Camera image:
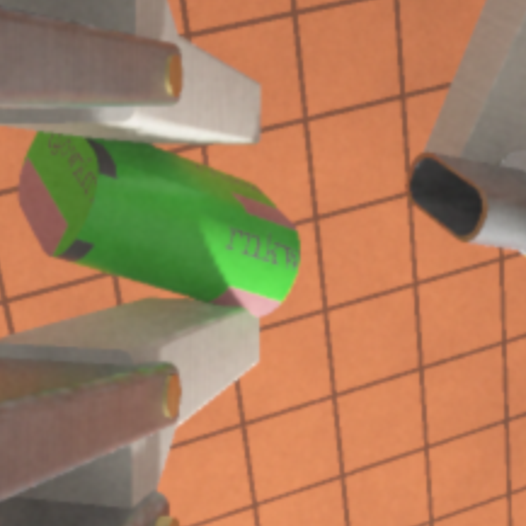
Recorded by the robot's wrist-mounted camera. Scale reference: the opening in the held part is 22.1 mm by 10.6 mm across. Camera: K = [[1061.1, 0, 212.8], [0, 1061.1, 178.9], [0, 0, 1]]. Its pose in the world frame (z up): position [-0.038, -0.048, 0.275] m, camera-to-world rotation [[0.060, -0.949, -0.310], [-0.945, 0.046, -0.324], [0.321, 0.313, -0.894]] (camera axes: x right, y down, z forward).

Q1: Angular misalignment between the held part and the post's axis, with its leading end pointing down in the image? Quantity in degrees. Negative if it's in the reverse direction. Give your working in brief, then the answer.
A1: Leading end at (251, 247)
30 mm back along its center line: (82, 189)
If it were straight, that would be at (68, 224)
The difference has a component of 36.9 px up in the image
At about 7.22 px/mm, that's 36.9 / 7.22 = 5.1 mm
Its back end leans asin(5.1 / 30) = 10° that way, so its leading end points down in the image
So: 10
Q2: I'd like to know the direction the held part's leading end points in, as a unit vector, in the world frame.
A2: [-0.40, -0.91, -0.12]
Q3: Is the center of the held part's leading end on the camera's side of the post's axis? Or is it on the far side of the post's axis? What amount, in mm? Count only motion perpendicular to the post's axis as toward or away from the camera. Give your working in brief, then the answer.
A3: Leading end at (251, 247), post at (444, 195)
Gap along the axis ≈ 25.5 mm
Pushed straight on, it lands at (384, 263)
Its miss has a component of 50.3 px away from the camera
Scale that way ≈ 4.05 px/mm
Offset = 50.3 / 4.05 = 12.4 mm
So: 12.4 mm to the far side
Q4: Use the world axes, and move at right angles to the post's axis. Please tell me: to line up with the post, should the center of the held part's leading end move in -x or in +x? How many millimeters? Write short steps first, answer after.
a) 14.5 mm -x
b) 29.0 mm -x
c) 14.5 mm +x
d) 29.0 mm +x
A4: Move down in the image ≈ -12.0 mm, along [-0.94, 0.19, 0.28]
Move away from the camera ≈ -12.4 mm, along [-0.26, 0.16, -0.95]
x: -12.0 × -0.94 + -12.4 × -0.26 = 14.5 mm
So: c
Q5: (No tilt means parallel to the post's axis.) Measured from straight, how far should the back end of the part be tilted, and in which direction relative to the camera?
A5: 4°, away from the camera
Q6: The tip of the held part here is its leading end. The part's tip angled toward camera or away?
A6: away
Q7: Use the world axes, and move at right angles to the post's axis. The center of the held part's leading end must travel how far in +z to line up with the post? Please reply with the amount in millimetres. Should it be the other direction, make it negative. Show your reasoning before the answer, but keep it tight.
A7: Move down in the image ≈ -12.0 mm, along [-0.94, 0.19, 0.28]
Move away from the camera ≈ -12.4 mm, along [-0.26, 0.16, -0.95]
z: -12.0 × 0.28 + -12.4 × -0.95 = 8.4 mm
So: 8.4
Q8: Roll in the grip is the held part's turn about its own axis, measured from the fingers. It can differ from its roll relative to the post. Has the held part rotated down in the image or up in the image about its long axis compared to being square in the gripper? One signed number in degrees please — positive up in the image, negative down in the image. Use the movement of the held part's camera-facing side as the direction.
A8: -27
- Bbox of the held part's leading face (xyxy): [207, 183, 302, 316]
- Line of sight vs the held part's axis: 55°
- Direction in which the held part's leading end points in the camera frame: [0.80, 0.30, 0.52]
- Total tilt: 11°
